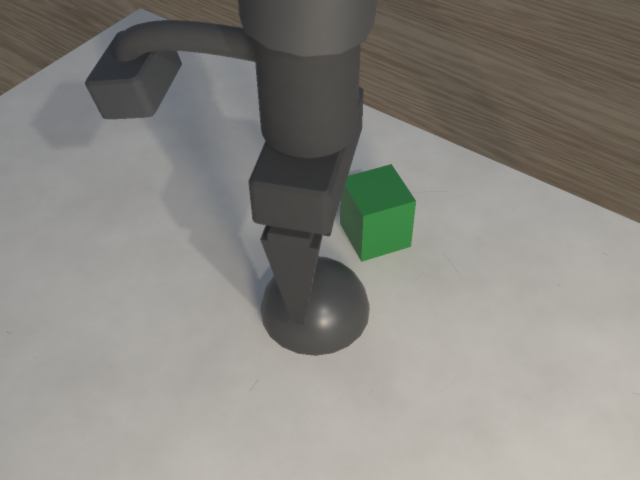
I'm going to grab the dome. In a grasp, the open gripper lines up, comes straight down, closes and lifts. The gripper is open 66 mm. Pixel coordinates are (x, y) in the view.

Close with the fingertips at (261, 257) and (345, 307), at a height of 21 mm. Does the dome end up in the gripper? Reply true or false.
false
